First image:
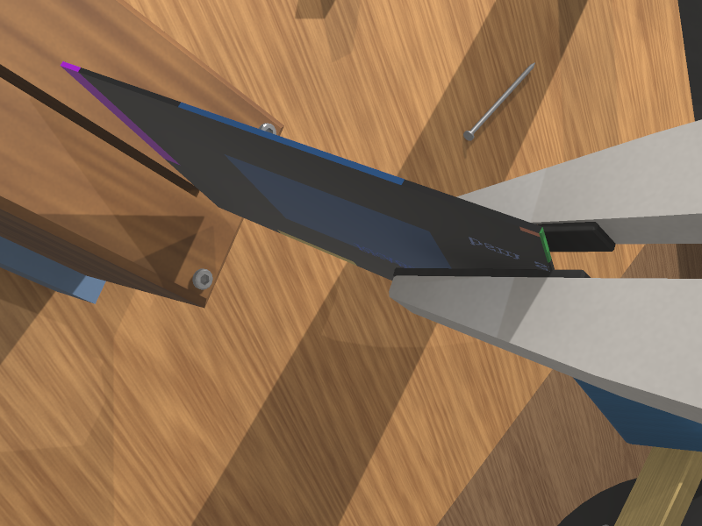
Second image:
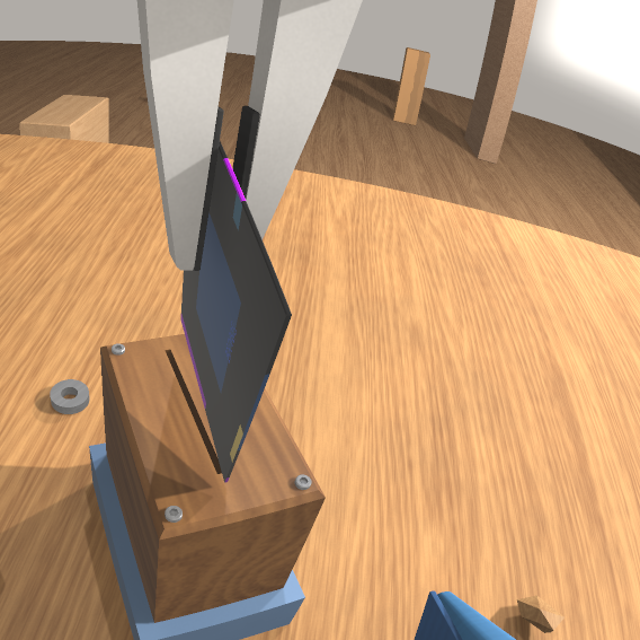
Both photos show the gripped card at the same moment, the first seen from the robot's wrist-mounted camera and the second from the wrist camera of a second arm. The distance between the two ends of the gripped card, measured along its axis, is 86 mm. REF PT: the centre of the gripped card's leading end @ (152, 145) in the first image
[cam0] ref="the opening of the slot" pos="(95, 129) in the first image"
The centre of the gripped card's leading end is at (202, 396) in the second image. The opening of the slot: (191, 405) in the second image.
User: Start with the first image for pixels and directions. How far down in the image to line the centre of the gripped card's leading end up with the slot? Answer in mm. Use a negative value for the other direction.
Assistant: -3.2

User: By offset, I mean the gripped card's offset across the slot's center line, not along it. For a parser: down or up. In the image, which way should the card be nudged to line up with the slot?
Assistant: up

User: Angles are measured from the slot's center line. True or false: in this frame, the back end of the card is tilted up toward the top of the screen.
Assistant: False

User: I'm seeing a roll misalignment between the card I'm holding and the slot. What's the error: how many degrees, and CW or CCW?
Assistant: 3° CW

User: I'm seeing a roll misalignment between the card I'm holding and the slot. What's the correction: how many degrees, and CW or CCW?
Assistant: 3° CCW

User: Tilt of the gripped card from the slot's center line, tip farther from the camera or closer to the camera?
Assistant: closer

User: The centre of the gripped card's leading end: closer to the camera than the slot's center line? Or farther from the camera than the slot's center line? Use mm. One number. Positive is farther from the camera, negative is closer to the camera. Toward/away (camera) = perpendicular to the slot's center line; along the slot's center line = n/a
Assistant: +6.1

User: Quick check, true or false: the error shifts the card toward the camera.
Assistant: False
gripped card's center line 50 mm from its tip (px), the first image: (359, 226)
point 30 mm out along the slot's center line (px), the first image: (176, 127)
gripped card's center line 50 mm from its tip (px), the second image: (217, 301)
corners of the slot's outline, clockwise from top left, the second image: (165, 350), (170, 349), (223, 472), (217, 473)
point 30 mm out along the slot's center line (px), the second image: (198, 331)
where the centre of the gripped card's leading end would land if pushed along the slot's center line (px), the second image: (199, 421)
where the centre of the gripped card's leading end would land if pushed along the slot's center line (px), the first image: (124, 145)

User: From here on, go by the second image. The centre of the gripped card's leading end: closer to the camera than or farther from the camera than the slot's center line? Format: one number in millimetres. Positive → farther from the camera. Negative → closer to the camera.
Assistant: -6.2

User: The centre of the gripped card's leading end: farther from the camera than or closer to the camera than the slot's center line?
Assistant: closer

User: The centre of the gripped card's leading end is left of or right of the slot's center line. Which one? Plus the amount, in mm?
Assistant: right, 3.1 mm

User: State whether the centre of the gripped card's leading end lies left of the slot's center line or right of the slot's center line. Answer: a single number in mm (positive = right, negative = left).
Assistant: +3.1
